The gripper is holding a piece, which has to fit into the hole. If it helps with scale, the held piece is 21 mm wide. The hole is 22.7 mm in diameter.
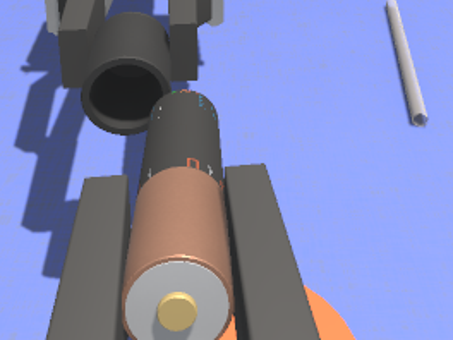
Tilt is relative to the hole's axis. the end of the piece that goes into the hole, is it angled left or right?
right
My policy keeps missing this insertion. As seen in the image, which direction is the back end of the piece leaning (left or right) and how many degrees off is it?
Left, 3 degrees
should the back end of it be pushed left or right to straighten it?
right
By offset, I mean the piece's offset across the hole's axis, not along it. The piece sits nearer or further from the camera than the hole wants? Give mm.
Further, 4 mm.
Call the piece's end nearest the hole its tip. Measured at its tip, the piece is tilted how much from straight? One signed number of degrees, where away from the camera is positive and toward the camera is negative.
+7°
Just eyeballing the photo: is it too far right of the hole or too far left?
It's too far right.
